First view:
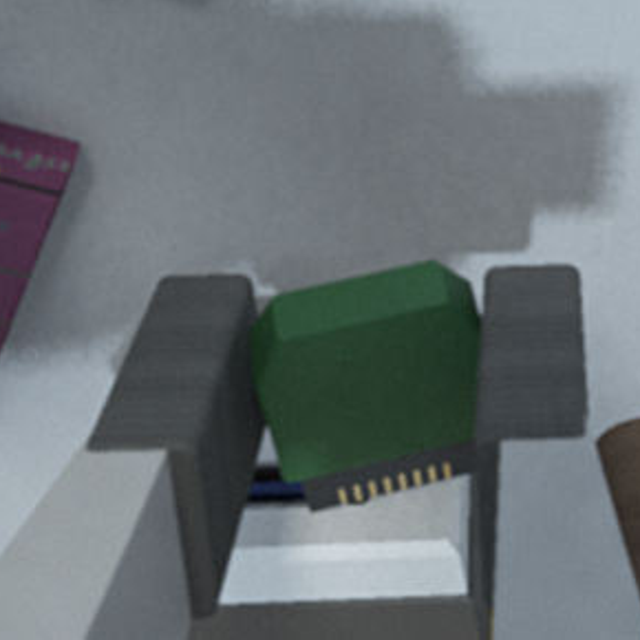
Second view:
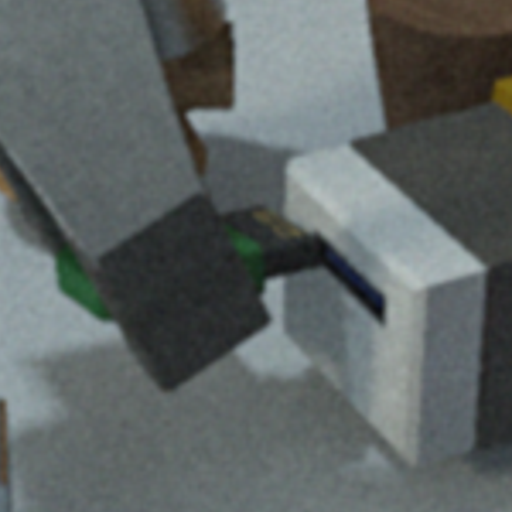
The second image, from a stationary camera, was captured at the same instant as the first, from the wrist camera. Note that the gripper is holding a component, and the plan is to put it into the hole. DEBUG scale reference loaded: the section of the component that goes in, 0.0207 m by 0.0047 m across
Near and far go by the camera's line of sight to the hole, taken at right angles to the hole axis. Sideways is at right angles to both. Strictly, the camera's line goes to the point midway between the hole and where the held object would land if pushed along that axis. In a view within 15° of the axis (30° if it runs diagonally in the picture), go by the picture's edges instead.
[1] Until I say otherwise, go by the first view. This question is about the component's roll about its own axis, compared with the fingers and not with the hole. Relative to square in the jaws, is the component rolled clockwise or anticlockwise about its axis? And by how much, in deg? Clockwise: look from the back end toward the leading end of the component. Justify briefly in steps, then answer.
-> Across its leading end, its midline runs from [307, 496] to [477, 454]
Square in the fingers, that would run from [306, 477] to [480, 473]
So it's rolled about 14° anticlockwise
Answer: Anticlockwise, 14°
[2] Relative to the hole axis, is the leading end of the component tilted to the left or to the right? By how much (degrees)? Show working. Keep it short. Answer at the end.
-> Leading end at [393, 475]
30 mm back along its center line: [365, 333]
If it were straight, that would be at [357, 333]
The difference has a component of 8.0 px to the right
At about 9.65 px/mm, that's 8.0 / 9.65 = 0.8 mm
Its back end leans asin(0.8 / 30) = 2° that way, so its leading end points to the left
Answer: Left, 2°
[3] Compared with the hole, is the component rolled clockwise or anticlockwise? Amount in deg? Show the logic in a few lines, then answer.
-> Across its leading end, its midline runs from [307, 496] to [477, 454]
Matched to the hole, that would run from [306, 477] to [480, 473]
So it's rolled about 14° anticlockwise
Answer: Anticlockwise, 14°
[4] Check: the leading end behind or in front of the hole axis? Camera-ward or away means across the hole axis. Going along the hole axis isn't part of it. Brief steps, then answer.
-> The first view: leading end at [393, 475], hole at [279, 484]
The second view: leading end at [292, 234], hole at [350, 278]
Let g be the gap along the axis, d the offset away from the first view's camera, and s the offset to the right in the first view
s ≈ 13.0 mm
In the first view it looks -4.2 mm out along the axis: 0.51 g + 0.86 d - 0.06 s = -4.2
In the second view it looks 6.8 mm out along the axis: 0.9 g + 0.13 d + 0.42 s = 6.8
Solving: g = 2.3 mm, d = -5.3 mm
Answer: In front
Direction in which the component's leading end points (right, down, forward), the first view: [0.03, 0.70, 0.71]
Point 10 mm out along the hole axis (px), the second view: [292, 294]
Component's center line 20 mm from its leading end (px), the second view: [175, 263]
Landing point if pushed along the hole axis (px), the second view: [305, 231]
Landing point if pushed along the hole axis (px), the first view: [395, 485]
